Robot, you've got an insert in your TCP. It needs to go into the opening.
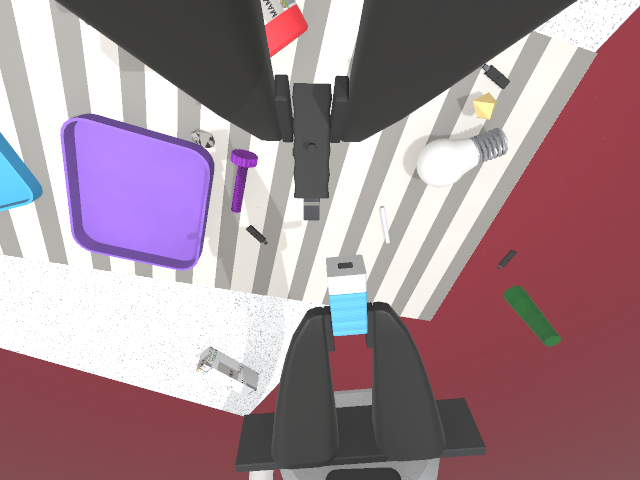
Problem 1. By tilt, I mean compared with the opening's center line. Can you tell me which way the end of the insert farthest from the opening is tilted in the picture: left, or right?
Right

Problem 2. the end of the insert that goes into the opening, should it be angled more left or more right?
right

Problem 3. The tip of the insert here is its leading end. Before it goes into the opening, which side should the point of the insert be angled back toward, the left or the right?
It should be angled back toward the right.

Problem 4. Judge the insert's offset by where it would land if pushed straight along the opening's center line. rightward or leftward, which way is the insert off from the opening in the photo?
leftward

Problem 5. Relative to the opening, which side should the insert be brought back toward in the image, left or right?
Right

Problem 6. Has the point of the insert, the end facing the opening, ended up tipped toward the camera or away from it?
Toward the camera

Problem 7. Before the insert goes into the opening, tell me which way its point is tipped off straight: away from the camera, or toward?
Toward

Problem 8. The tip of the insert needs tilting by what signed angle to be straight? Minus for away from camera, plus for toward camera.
-9.1°

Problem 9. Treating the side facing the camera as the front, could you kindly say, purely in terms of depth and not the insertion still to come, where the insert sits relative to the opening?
In front of it
